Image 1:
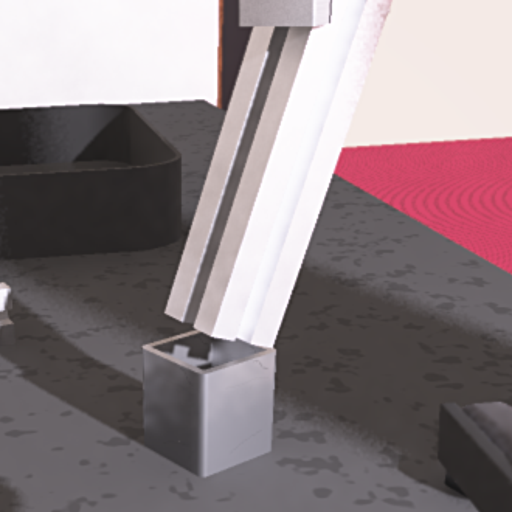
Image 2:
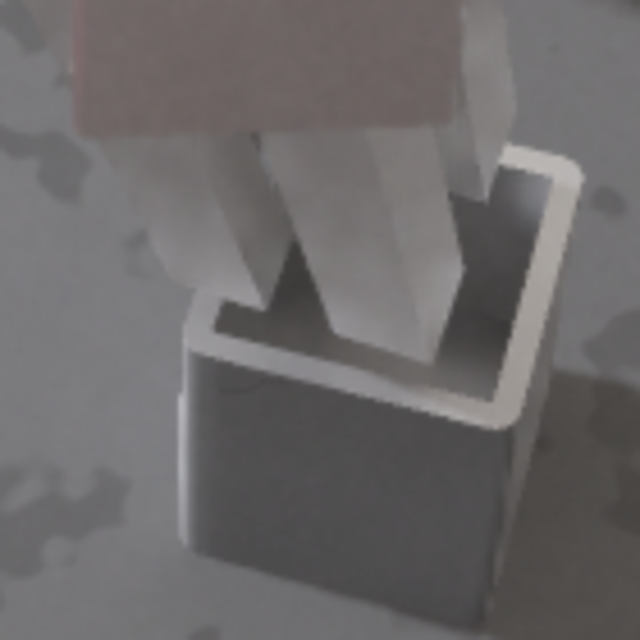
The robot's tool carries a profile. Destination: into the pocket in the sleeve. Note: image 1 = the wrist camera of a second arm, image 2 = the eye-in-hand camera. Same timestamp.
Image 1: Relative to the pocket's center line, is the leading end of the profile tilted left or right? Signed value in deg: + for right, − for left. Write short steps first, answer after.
Leading end at (217, 330)
50 mm back along its center line: (284, 128)
If it were straight, that would be at (221, 122)
The difference has a component of 64.6 px right
At about 4.37 px/mm, that's 64.6 / 4.37 = 14.8 mm
Its rear end leans asin(14.8 / 50) = 17° that way, so its leading end points left
Answer: -17
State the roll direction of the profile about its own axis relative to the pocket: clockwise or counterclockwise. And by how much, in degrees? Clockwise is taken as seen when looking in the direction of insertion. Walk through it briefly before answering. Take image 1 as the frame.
Across its leading end, its midline runs from (187, 324) to (247, 336)
Matched to the pocket, that would run from (189, 325) to (245, 335)
So it's rolled about 5° clockwise
Answer: Clockwise, 5 degrees
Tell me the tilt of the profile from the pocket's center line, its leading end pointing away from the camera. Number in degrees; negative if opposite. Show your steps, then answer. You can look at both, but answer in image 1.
If it were straight, the profile would be seen about 70° from end-on
It's seen about 83° from end-on
Its rear end leans 83 - 70 = 13° away from the camera, so its leading end points towards the camera
Answer: -13
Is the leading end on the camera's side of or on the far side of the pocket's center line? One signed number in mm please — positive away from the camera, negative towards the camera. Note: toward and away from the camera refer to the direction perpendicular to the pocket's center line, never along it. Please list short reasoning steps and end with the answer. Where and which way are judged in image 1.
Image 1: leading end at (217, 330), pocket at (208, 348)
Image 2: leading end at (344, 195), pocket at (386, 253)
Let g be the gap along the axis, d the offset away from image 1's camera, and s the offset to the right in image 1
s ≈ 2.3 mm
In image 1 it looks 4.5 mm out along the axis: 0.93 g + 0.36 d = 4.5
In image 2 it looks 3.8 mm out along the axis: 0.58 g - 0.63 d - 0.51 s = 3.8
Solving: g = 5.8 mm, d = -2.5 mm
Answer: -2.5
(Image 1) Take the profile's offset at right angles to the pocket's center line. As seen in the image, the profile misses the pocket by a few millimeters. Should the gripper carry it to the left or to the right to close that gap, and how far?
To the left, 2.3 mm
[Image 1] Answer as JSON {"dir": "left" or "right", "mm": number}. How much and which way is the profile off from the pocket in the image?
{"dir": "right", "mm": 2.3}
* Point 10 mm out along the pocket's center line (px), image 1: (208, 311)
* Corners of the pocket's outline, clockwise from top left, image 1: (150, 346), (212, 328), (267, 349), (203, 370)
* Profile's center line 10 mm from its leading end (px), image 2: (331, 154)
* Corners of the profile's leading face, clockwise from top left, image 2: (261, 35), (516, 110), (431, 364), (171, 281)
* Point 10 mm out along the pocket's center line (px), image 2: (393, 172)
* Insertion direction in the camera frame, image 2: [0.00, 0.68, 0.73]
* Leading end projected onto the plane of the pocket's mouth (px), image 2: (341, 242)
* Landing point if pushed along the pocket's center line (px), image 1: (217, 352)
